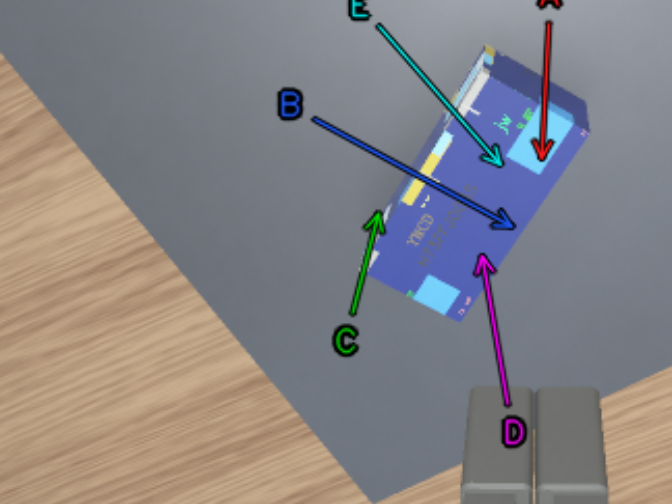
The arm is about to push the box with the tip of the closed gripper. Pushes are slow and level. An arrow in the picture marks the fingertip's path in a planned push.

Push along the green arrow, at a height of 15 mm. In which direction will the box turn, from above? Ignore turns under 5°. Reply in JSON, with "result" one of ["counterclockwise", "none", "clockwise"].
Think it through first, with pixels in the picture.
The push goes from (352, 313) to (378, 214).
In the picture, it goes mostly up.
The center of mass is at (472, 185).
The push's line passes left of the center of mass.
Pushing up, left of the center of mass, turns it clockwise.
Answer: {"result": "clockwise"}
